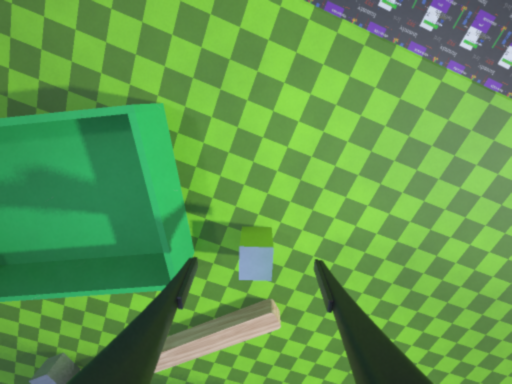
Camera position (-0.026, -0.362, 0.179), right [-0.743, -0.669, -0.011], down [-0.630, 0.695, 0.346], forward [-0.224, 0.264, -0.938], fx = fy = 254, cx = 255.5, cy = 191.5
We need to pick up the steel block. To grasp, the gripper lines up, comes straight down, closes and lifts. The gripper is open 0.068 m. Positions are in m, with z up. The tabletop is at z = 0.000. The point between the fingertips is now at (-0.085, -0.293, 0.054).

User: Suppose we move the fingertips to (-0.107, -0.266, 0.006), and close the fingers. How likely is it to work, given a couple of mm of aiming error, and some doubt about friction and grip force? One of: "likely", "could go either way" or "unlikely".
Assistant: could go either way

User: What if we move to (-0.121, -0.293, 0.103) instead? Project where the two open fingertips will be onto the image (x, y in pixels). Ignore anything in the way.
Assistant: (237, 375) and (393, 379)

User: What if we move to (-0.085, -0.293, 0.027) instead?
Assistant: (206, 238) and (305, 240)

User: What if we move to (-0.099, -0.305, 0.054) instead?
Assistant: (228, 262) and (344, 264)

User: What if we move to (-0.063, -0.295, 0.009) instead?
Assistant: (189, 206) and (282, 208)
